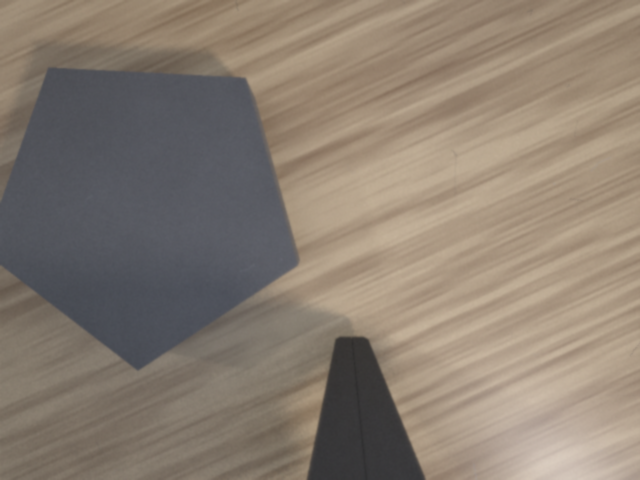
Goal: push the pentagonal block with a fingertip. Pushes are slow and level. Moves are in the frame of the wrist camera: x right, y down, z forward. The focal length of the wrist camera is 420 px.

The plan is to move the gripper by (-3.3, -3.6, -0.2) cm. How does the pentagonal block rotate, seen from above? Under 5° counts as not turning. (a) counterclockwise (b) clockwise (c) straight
a

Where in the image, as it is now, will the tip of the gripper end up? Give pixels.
(221, 199)
